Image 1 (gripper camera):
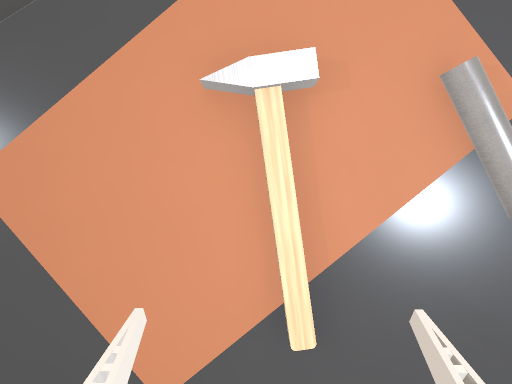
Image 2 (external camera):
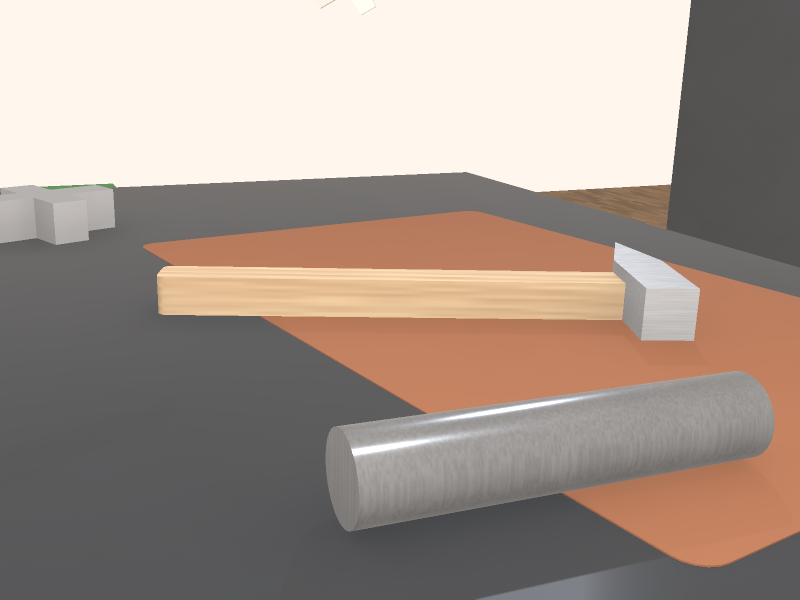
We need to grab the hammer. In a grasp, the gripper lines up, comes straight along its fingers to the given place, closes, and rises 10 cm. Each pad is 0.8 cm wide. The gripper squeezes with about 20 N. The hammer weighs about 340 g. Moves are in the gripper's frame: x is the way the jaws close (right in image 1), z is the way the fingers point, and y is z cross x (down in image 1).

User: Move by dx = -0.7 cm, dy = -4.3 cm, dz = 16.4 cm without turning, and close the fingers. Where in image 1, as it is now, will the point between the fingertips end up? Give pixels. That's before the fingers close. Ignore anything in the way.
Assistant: (259, 98)

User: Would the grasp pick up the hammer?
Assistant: Yes.
